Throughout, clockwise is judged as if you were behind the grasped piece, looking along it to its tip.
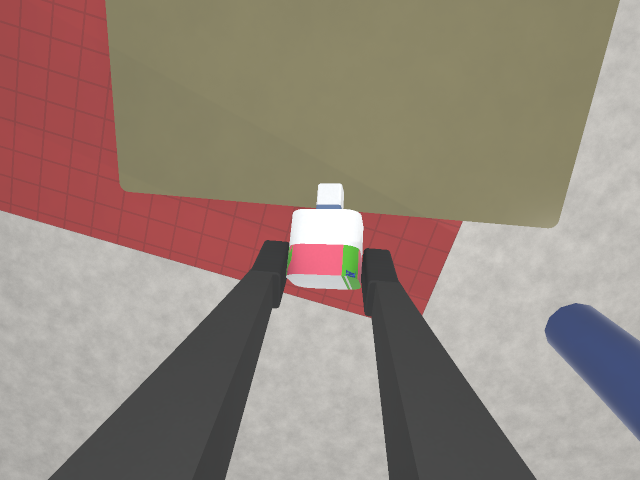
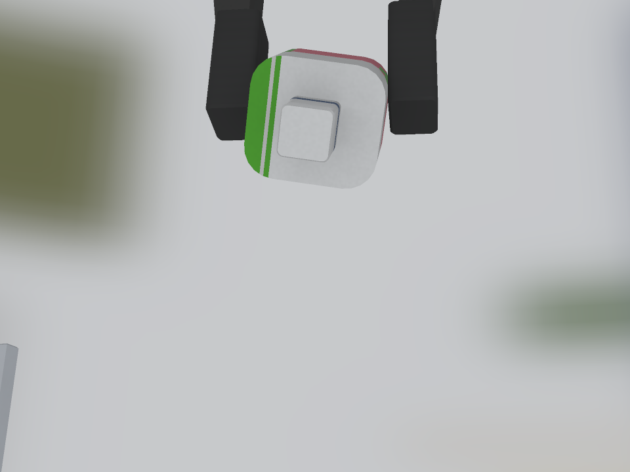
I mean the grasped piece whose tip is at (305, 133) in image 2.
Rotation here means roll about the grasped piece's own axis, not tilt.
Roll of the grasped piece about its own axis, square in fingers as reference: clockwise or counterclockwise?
counterclockwise
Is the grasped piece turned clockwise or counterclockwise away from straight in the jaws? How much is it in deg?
counterclockwise, 10°
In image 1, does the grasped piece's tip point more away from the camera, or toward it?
away
